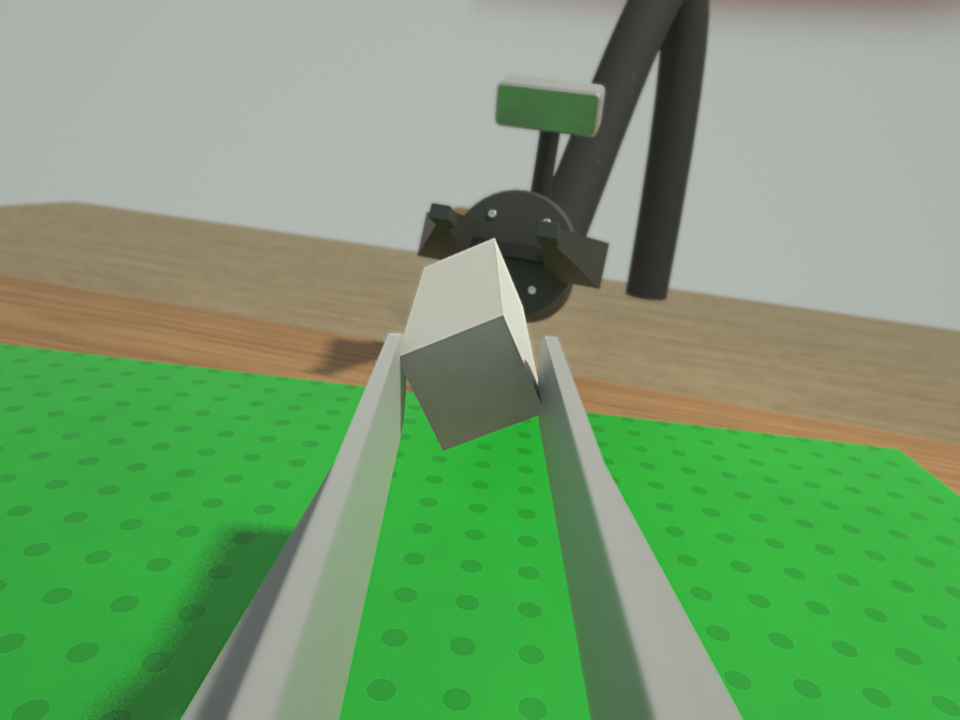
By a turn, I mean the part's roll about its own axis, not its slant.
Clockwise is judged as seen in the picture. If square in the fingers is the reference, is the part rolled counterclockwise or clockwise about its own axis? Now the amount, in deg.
counterclockwise, 24°

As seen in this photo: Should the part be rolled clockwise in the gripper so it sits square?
yes

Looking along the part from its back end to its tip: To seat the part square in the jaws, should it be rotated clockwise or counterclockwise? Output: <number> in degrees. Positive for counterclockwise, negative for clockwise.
-24

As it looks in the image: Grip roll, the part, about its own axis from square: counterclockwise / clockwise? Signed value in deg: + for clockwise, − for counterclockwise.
-24
